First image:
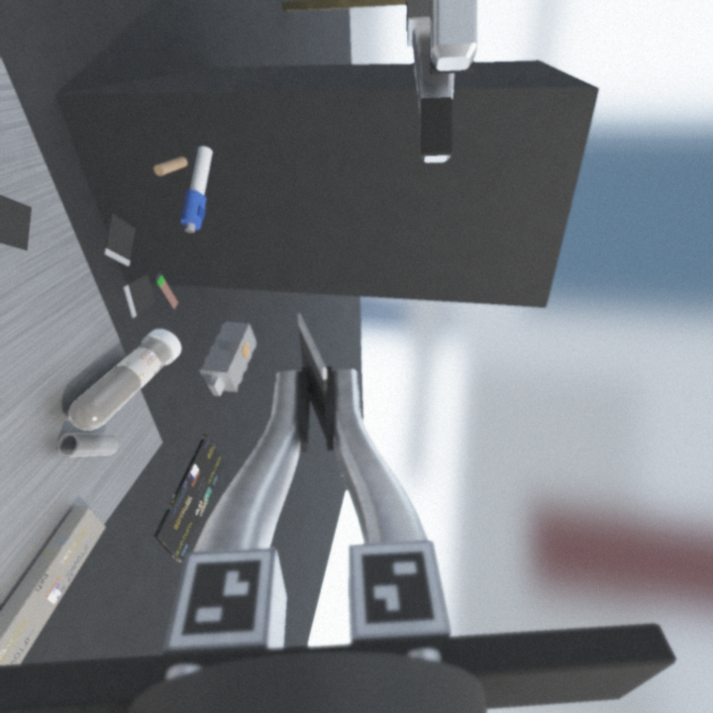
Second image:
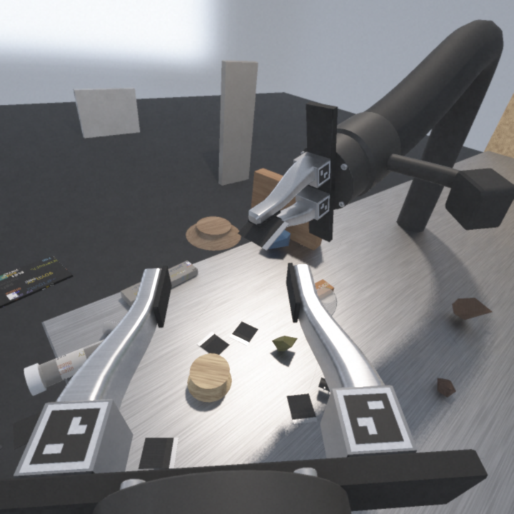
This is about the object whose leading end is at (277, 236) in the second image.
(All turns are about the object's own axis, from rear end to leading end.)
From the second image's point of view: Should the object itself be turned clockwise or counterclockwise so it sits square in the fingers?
Clockwise
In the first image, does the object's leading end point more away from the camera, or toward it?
Toward
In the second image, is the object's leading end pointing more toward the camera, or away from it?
Toward
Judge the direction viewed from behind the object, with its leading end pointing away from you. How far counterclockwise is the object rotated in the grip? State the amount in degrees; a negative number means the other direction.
-17
